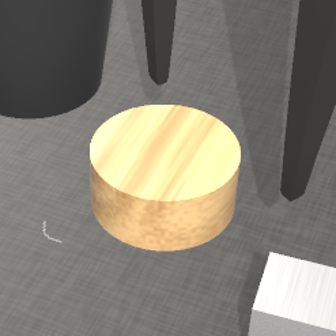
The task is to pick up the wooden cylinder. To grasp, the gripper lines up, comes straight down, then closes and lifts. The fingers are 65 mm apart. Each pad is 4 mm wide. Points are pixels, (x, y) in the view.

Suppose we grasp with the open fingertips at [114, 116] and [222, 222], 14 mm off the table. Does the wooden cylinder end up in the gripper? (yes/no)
yes
